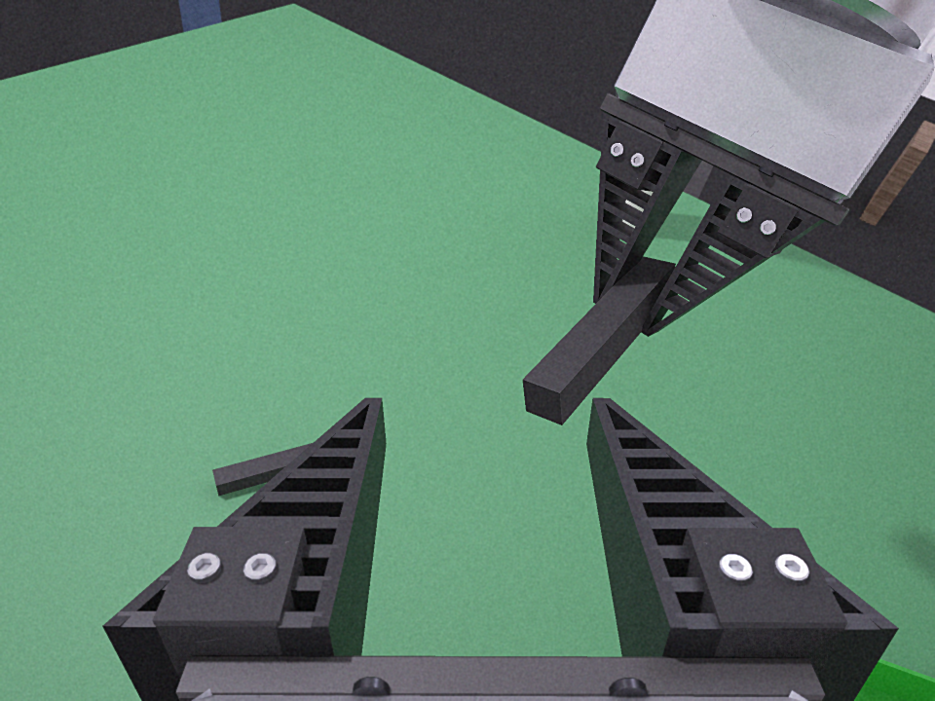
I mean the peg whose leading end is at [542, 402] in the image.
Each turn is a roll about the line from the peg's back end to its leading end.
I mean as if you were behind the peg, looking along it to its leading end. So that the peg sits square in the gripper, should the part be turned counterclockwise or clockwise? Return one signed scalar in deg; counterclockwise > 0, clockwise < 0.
18

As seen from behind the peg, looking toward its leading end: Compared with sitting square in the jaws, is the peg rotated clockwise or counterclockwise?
clockwise

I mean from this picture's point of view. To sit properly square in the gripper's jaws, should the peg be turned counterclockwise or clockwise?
clockwise

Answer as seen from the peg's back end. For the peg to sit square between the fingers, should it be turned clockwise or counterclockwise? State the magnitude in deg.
counterclockwise, 18 degrees
